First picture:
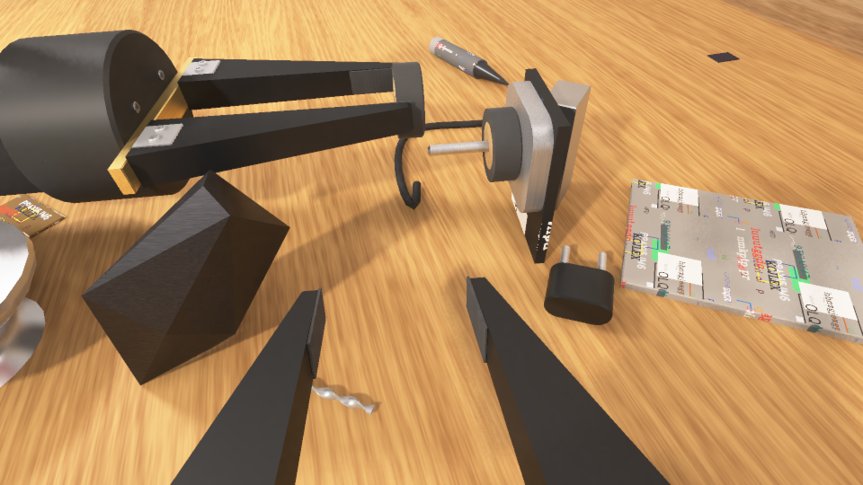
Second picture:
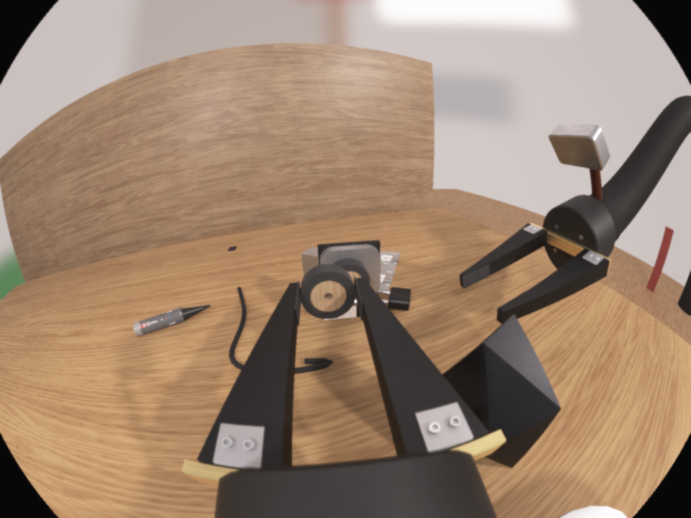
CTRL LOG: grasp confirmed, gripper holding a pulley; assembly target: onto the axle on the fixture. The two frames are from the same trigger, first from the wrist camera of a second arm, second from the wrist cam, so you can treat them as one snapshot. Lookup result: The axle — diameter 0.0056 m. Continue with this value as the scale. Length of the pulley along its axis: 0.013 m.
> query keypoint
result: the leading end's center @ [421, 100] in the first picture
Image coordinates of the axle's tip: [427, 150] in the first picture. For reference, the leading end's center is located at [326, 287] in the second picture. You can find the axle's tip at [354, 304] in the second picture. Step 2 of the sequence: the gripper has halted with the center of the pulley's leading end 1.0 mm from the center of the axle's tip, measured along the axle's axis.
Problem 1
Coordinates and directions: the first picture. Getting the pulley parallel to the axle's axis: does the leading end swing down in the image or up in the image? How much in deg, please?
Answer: 0.7° up
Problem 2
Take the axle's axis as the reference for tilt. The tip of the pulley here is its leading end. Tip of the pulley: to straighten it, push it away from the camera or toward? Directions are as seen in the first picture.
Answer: Toward
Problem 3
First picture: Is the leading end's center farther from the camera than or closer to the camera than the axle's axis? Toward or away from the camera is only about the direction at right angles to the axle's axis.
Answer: farther
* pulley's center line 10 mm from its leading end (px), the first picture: [401, 101]
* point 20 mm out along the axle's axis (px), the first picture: [388, 154]
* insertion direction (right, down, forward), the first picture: [0.99, -0.09, 0.05]
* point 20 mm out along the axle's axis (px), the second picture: [358, 320]
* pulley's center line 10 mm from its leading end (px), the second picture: [328, 294]
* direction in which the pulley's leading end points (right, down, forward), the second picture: [-0.15, -0.38, 0.91]
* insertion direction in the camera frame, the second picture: [-0.12, -0.41, 0.90]
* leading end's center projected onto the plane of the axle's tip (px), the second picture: [326, 286]
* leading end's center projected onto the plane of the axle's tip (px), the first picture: [422, 100]
